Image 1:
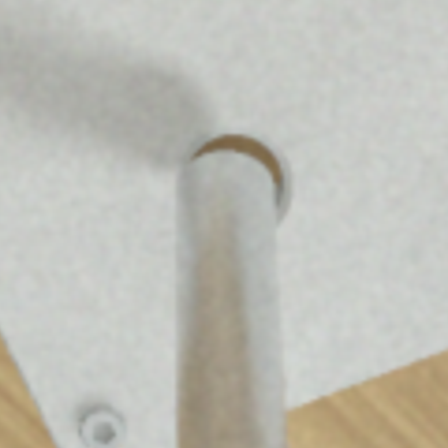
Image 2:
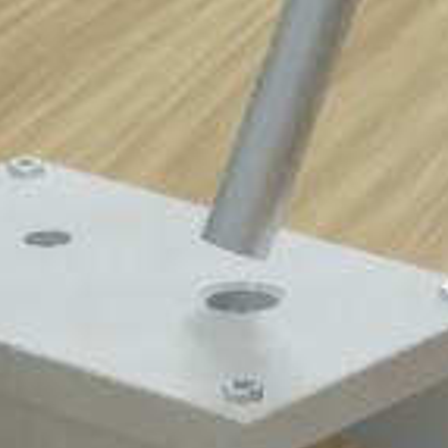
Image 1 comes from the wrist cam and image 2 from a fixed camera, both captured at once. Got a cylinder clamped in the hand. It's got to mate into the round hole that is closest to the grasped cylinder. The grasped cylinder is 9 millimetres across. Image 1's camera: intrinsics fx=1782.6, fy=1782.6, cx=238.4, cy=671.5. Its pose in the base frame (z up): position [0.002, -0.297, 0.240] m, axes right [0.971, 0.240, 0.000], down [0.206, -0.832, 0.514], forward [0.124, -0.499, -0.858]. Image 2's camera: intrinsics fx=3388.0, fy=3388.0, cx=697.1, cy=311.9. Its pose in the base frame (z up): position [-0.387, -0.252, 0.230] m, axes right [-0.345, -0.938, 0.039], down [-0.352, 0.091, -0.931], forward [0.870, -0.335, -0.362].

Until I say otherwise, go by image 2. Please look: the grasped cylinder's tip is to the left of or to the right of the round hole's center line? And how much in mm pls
Left, 1 mm
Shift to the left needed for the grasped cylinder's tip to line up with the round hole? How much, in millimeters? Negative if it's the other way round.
-1
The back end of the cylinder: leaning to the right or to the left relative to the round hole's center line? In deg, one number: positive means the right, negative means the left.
20.0
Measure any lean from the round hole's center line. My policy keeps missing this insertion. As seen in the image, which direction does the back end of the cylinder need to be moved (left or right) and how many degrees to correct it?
Left, 20.0 degrees
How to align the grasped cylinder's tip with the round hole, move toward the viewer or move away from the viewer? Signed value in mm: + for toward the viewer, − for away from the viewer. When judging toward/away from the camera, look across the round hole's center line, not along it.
-1
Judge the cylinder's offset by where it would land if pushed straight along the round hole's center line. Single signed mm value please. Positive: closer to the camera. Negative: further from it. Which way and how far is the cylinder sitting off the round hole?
1
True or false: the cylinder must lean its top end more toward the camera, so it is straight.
True
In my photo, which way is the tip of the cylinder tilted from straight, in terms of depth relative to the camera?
Toward the camera
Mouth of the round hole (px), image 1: (234, 186)
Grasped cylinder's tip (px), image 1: (224, 192)
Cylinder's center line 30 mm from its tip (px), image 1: (232, 434)
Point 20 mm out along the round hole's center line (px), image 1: (233, 253)
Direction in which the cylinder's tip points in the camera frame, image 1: [-0.02, -0.81, 0.58]
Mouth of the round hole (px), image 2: (242, 296)
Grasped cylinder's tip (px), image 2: (233, 248)
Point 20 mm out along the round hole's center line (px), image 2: (240, 148)
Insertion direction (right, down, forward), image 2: [-0.04, 0.93, 0.36]
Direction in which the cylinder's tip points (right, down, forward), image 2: [-0.35, 0.93, 0.10]
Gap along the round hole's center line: 7 mm
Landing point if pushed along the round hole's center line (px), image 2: (234, 300)
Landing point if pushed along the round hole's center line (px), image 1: (225, 170)
